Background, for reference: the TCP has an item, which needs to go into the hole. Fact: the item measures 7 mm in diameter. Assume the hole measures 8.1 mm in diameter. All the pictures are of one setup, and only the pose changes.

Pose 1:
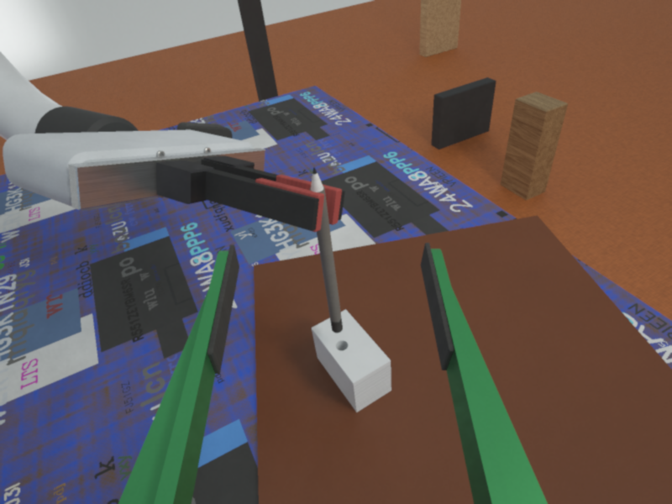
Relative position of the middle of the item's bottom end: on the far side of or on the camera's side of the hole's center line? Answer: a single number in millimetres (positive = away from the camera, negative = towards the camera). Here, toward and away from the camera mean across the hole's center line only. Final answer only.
1.5

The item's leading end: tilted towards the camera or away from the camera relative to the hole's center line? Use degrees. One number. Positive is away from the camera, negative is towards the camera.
0.0
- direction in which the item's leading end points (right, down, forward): [0.09, 0.75, 0.65]
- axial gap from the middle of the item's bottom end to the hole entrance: 14.6 mm

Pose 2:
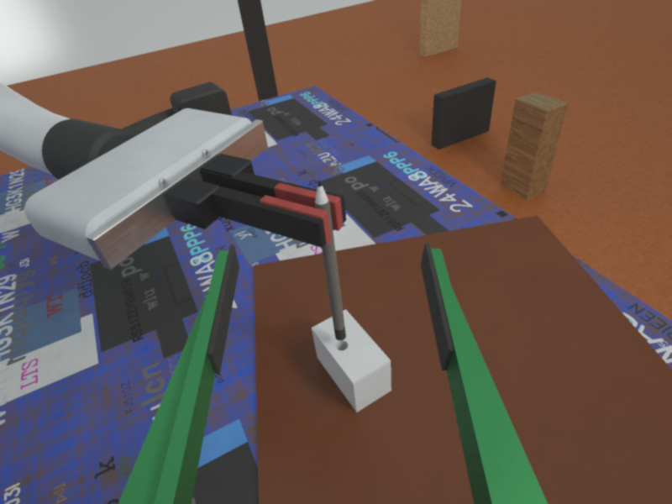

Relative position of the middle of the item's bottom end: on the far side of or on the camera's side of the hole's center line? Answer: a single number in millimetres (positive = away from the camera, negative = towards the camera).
0.0

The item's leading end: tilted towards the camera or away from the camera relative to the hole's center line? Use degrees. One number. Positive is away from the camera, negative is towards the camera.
0.0
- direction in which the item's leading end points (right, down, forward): [0.09, 0.75, 0.65]
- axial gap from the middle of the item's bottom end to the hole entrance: 8.6 mm

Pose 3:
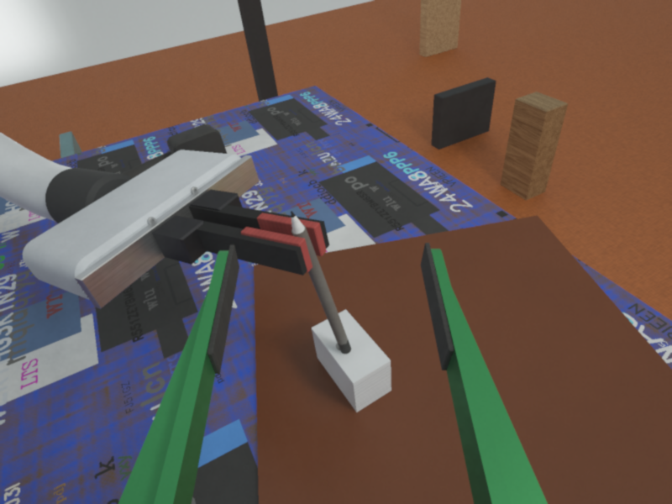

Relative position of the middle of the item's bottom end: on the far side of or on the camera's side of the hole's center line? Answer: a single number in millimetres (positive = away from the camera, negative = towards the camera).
-4.5

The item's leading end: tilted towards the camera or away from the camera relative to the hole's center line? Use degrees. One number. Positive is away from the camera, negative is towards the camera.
1.9
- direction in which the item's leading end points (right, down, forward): [0.23, 0.70, 0.67]
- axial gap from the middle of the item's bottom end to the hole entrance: 0.5 mm
